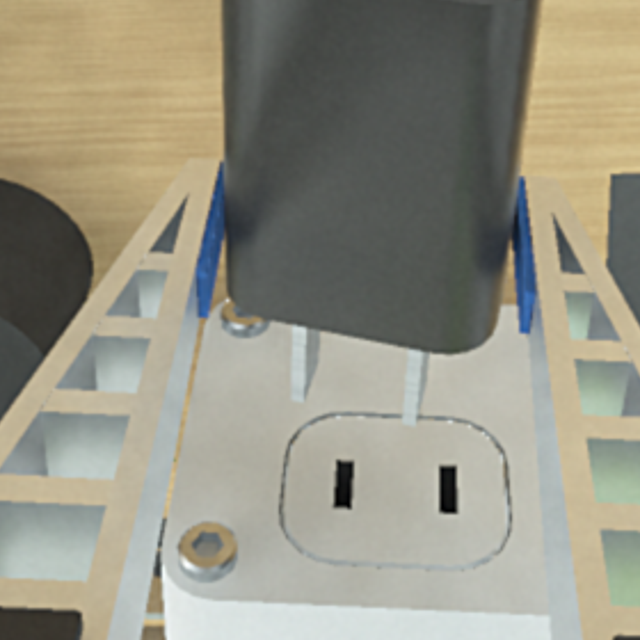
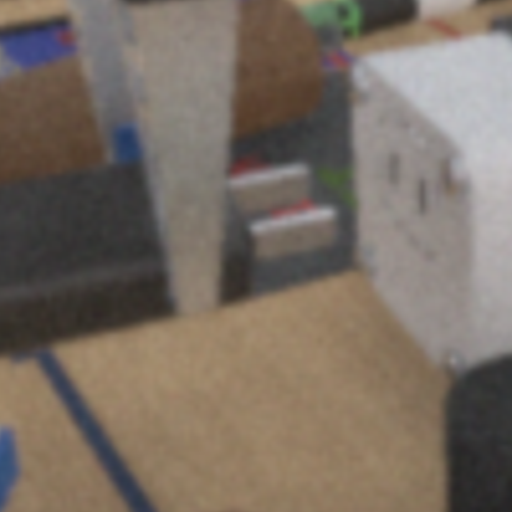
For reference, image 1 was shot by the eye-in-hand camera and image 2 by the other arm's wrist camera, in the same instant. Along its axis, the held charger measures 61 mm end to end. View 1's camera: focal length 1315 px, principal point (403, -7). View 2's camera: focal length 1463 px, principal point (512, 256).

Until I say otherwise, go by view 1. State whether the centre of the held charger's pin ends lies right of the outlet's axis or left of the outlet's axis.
left
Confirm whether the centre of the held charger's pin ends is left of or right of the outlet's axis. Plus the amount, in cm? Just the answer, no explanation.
left, 0.50 cm
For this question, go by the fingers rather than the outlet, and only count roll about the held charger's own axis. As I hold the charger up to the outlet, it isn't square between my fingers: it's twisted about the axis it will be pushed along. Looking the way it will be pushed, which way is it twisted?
Clockwise
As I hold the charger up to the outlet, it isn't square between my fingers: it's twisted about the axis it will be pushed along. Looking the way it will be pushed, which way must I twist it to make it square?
Counterclockwise
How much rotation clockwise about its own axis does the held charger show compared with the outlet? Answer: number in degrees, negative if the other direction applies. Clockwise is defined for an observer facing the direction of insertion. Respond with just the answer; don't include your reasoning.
11
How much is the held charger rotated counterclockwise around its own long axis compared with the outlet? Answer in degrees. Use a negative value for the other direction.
-11
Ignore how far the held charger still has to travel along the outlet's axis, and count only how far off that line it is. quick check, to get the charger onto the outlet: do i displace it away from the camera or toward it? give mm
away from the camera, 2.3 mm
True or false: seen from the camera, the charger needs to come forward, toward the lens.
False
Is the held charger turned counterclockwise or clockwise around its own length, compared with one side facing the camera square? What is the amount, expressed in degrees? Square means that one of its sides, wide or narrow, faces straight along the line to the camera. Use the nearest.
clockwise, 11 degrees
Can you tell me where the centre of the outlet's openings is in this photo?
(396, 486)
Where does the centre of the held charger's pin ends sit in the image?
(359, 394)
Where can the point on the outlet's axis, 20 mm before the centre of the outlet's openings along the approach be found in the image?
(405, 369)
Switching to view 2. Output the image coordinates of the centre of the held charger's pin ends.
(320, 204)
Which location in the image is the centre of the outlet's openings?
(408, 183)
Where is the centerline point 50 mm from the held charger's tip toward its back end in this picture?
(14, 266)
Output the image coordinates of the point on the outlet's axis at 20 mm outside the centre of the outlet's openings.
(300, 205)
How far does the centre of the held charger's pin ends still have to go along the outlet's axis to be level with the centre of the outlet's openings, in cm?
1.81 cm
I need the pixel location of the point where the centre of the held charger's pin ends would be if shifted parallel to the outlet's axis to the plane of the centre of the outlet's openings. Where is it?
(419, 183)
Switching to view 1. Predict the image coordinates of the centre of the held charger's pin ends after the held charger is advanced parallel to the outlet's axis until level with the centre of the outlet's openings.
(353, 499)
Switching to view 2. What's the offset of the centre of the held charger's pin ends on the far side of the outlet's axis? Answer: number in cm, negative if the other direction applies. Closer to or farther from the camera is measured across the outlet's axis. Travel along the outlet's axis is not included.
-0.55
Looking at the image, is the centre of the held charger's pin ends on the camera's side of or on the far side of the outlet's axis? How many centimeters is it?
camera's side, 0.55 cm
